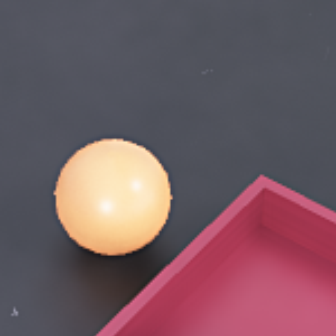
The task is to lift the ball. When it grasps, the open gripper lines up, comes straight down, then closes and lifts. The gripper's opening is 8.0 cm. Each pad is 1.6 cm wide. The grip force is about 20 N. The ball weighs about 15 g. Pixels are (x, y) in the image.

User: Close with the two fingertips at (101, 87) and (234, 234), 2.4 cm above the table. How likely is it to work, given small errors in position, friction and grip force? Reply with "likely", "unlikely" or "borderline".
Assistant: unlikely
